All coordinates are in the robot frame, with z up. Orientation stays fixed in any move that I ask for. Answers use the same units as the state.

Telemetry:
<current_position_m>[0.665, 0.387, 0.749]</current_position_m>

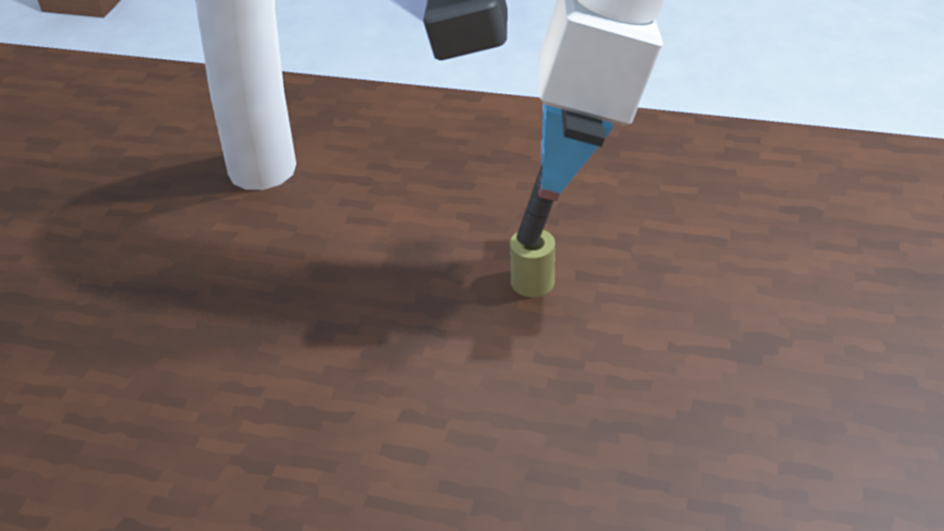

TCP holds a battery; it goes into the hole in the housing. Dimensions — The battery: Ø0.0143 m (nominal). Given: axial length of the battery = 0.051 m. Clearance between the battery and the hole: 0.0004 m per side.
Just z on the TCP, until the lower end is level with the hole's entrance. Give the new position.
[0.665, 0.387, 0.745]
